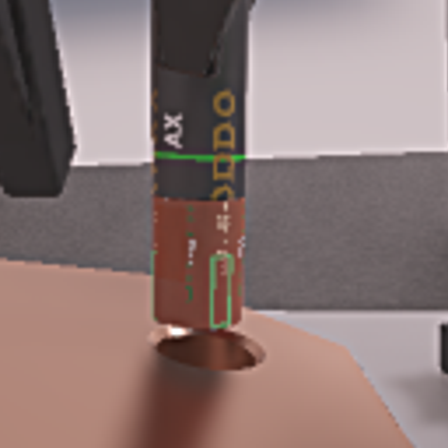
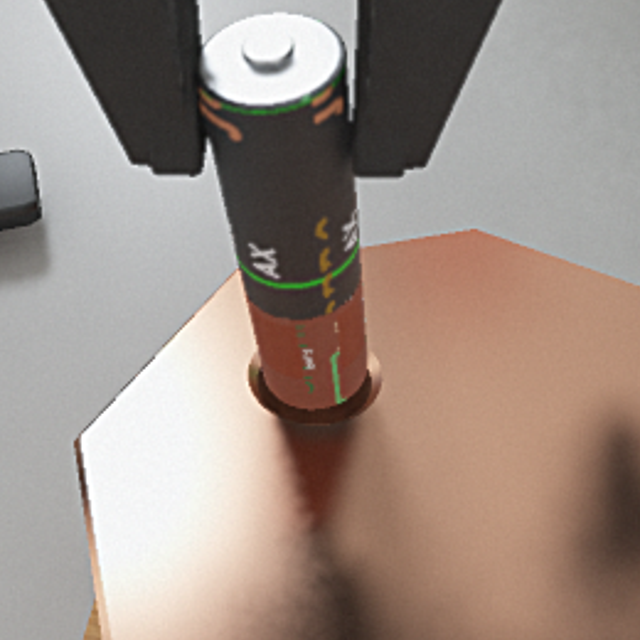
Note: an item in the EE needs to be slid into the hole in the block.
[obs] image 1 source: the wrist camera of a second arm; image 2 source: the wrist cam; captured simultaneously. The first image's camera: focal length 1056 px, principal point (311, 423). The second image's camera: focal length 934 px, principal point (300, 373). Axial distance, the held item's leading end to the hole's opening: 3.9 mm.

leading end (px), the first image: (197, 320)
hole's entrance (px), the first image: (207, 346)
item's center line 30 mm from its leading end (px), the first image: (199, 123)
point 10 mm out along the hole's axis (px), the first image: (216, 286)
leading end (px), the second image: (315, 366)
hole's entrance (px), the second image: (314, 374)
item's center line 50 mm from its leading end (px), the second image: (269, 56)
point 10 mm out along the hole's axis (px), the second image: (317, 323)
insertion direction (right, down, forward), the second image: [-0.02, 0.68, 0.73]
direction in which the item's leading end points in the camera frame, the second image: [0.10, 0.57, 0.82]
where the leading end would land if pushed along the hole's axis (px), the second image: (314, 385)
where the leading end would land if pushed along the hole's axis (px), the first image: (193, 343)
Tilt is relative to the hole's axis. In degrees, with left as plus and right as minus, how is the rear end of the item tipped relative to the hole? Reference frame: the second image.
+7°
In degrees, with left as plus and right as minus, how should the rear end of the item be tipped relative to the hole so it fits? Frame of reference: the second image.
-7°
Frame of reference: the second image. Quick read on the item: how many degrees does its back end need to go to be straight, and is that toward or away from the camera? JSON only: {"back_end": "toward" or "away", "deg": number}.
{"back_end": "away", "deg": 8}
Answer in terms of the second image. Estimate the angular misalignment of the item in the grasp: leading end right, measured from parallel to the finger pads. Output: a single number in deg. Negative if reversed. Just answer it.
5
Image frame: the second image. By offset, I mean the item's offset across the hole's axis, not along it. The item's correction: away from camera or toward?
Away from the camera.
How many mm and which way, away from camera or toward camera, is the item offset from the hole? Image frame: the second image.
2.2 mm toward the camera.
